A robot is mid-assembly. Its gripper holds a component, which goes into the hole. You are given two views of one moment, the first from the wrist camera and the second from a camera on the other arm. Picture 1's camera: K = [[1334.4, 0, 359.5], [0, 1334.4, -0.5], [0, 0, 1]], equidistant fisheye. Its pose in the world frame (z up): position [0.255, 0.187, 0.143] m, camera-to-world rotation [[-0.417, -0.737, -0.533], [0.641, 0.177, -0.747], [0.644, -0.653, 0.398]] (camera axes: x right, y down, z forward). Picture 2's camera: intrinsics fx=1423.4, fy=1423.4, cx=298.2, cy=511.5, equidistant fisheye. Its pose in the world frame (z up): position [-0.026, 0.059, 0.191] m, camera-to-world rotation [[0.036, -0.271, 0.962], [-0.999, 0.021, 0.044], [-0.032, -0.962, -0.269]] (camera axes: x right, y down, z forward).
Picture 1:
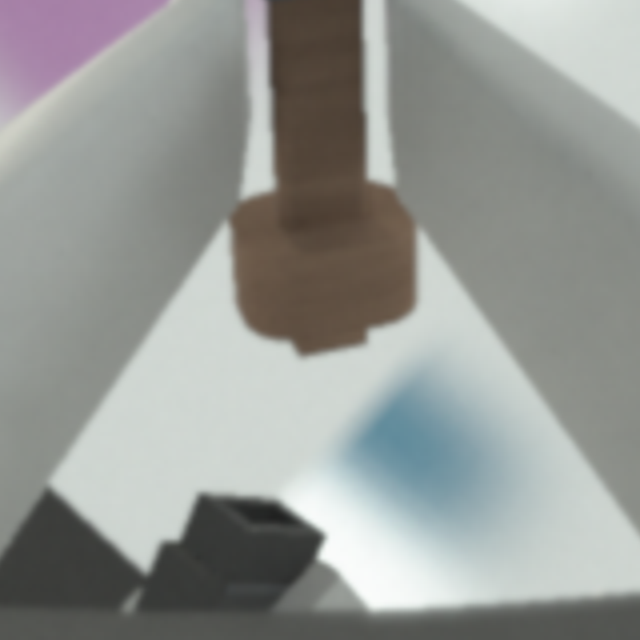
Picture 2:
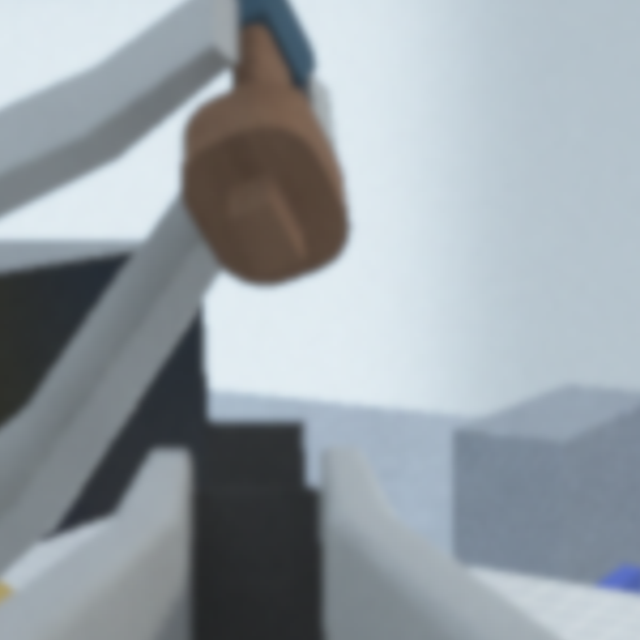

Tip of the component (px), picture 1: [327, 341]
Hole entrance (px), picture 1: [264, 513]
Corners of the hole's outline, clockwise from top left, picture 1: [221, 501], [275, 504], [306, 526], [251, 523]
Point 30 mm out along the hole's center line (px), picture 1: [350, 301]
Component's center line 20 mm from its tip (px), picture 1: [321, 201]
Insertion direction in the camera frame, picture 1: [-0.37, 0.93, -0.08]
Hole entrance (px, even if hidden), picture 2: [256, 439]
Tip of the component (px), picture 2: [267, 238]
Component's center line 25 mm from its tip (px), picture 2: [263, 134]
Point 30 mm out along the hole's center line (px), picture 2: [253, 194]
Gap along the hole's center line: 24 mm
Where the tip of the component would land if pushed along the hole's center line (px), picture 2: [270, 438]
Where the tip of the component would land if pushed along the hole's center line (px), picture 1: [259, 508]

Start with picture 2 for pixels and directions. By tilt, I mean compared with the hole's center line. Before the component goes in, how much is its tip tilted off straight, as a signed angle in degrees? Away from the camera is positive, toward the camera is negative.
-32°

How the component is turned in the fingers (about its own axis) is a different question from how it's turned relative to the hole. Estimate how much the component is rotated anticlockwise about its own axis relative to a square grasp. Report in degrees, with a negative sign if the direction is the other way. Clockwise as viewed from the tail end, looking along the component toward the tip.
17

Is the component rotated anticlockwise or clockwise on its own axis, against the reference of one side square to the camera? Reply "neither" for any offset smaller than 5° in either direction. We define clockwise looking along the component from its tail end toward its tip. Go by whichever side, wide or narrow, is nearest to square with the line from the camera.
Clockwise

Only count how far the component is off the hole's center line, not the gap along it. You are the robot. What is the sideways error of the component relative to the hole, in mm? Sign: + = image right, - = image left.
+2 mm

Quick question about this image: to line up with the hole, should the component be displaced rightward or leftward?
It should be displaced leftward.

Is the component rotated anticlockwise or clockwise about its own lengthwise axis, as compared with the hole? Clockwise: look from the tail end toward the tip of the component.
Clockwise
